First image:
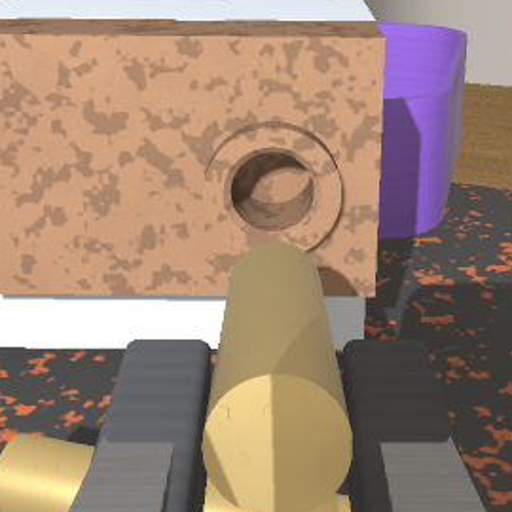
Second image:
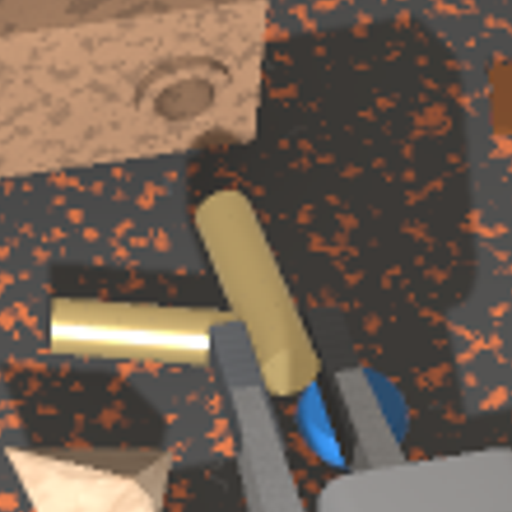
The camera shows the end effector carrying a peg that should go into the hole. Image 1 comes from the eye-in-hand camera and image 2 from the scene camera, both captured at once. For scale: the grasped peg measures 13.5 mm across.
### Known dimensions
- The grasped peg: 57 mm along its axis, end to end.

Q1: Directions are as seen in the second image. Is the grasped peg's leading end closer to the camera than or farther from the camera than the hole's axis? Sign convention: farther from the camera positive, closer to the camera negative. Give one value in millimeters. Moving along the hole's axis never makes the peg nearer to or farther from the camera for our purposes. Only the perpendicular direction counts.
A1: 2.6
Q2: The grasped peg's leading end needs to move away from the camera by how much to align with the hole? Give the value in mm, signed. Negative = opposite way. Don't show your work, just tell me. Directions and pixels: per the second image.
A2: -2.6
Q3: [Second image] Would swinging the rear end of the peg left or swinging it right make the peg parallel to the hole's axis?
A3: Left
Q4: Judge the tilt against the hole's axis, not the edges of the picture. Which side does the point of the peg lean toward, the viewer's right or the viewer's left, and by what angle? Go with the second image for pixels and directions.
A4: The viewer's left, 2.8°
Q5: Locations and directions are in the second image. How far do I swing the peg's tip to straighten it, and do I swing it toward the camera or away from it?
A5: 9.3°, toward the camera
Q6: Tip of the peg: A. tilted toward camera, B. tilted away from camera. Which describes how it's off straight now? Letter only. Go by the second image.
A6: B
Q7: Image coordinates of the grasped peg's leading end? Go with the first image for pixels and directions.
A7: (274, 286)
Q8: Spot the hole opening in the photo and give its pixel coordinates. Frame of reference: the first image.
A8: (272, 194)
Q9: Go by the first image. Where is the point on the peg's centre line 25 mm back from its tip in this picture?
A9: (275, 338)
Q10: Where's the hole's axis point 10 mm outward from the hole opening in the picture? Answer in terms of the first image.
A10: (272, 213)
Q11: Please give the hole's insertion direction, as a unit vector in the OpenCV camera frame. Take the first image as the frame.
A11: [0.00, -0.29, 0.96]
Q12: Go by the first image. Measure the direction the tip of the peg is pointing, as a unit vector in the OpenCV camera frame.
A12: [-0.01, -0.12, 0.99]
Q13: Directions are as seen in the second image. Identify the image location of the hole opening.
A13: (186, 103)
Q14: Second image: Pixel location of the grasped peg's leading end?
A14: (223, 213)
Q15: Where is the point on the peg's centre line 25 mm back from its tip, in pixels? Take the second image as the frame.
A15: (251, 279)
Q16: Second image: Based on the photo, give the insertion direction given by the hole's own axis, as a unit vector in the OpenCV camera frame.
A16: [-0.22, -0.73, 0.65]
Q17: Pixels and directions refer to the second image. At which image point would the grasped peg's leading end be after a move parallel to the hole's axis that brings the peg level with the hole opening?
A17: (188, 110)
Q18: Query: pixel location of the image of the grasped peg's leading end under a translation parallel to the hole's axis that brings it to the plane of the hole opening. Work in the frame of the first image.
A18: (275, 207)
